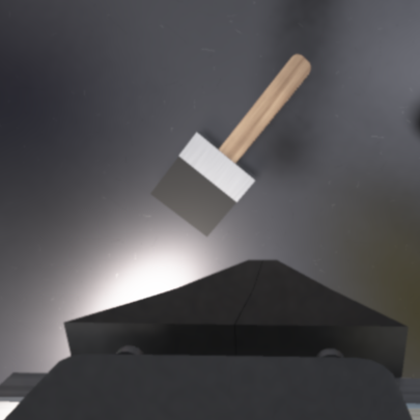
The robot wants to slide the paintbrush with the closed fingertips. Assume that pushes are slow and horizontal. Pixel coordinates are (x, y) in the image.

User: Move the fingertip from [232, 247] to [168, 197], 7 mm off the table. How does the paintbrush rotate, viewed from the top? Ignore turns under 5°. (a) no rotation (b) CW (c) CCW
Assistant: b
